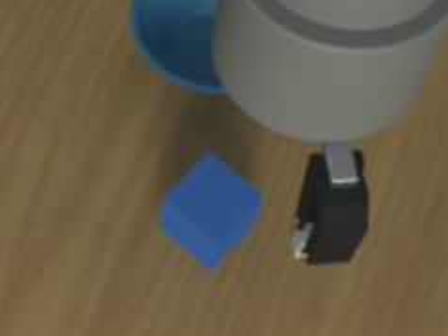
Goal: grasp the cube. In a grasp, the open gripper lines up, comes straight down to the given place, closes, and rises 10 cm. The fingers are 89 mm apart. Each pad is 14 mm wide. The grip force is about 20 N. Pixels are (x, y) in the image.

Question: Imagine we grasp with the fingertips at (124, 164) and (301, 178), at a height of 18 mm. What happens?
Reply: It slips out as the fingers close.
